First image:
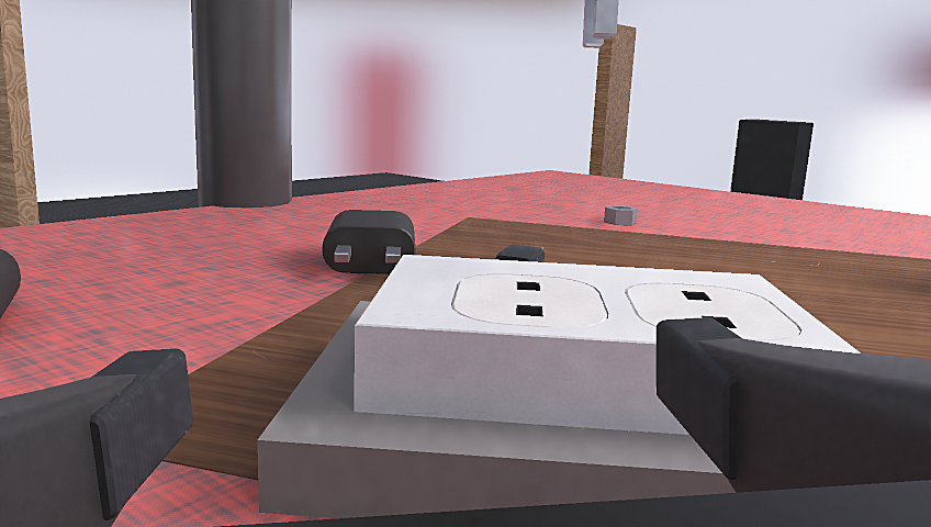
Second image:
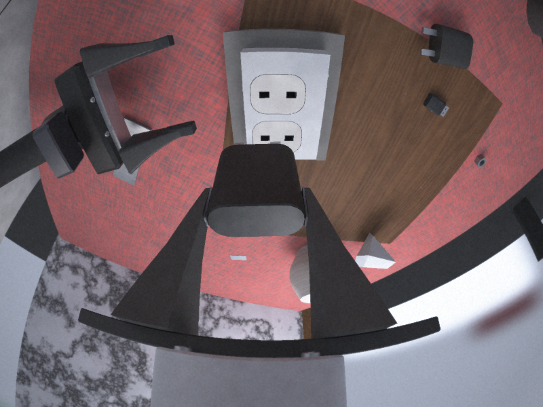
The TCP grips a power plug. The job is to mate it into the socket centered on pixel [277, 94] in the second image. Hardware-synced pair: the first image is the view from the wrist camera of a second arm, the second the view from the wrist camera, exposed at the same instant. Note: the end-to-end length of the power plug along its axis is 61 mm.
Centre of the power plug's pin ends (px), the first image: (597,42)
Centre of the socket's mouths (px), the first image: (528,297)
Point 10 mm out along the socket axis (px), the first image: (531,257)
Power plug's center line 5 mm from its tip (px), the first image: (599,17)
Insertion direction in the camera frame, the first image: [-0.04, 0.97, 0.23]
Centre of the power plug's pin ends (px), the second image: (257,144)
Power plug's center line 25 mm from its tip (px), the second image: (256,169)
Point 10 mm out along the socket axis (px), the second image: (278,99)
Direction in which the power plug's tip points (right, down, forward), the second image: [-0.03, -0.73, 0.68]
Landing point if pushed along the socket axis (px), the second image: (260,106)
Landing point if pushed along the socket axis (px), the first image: (575,317)
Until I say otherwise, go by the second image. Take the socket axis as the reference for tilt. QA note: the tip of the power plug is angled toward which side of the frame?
Left
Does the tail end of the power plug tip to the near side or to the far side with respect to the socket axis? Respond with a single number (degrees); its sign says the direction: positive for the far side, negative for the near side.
-1
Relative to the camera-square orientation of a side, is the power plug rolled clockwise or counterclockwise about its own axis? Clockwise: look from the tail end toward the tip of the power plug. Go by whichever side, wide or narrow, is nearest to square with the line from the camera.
Counterclockwise
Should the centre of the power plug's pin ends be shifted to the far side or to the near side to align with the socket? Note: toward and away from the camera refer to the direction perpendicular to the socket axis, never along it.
Near side
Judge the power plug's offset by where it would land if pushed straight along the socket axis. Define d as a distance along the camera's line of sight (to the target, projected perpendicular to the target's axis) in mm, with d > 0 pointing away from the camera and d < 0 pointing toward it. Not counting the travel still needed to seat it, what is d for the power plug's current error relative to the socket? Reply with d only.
10.5
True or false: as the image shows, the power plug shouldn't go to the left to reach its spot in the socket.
True
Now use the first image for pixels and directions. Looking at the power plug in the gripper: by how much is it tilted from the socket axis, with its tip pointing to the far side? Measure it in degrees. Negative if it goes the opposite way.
-2
